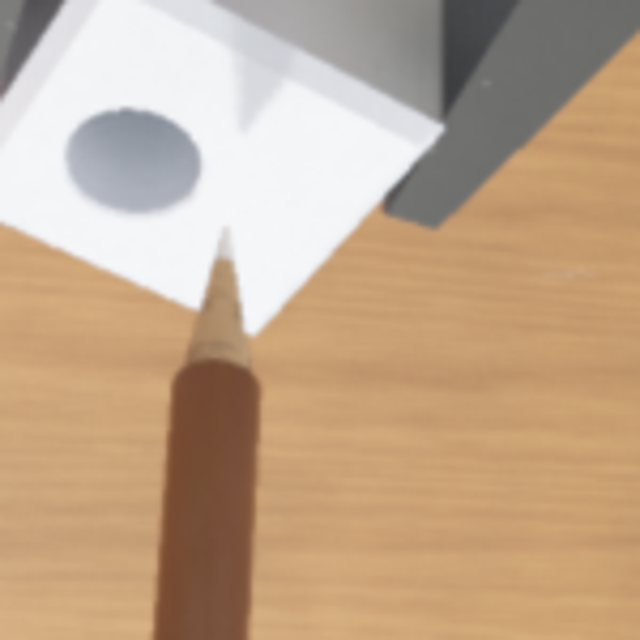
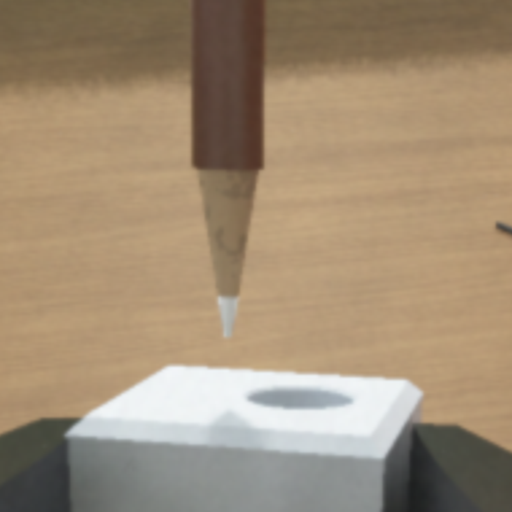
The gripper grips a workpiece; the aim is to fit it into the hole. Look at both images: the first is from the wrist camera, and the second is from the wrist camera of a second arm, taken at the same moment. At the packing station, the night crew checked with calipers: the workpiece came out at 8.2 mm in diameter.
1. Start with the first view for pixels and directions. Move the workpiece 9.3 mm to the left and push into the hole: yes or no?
Yes. It's already straight, so go ahead.

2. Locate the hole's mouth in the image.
[133, 165]

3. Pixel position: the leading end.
[226, 227]

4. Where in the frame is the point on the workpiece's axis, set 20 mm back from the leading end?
[215, 396]

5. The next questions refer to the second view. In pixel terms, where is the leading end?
[228, 336]

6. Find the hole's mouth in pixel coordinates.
[300, 396]

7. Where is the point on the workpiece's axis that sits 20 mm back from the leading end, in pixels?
[228, 162]

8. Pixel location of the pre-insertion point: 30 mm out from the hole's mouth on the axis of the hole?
[304, 143]

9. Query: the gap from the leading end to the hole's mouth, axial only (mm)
7.8

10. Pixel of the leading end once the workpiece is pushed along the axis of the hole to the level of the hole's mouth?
[228, 401]

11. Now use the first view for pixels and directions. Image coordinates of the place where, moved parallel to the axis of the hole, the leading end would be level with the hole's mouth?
[230, 166]

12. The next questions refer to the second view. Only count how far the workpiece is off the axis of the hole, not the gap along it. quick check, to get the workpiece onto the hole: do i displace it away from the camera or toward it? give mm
away from the camera, 3.1 mm

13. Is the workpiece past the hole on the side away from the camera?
No
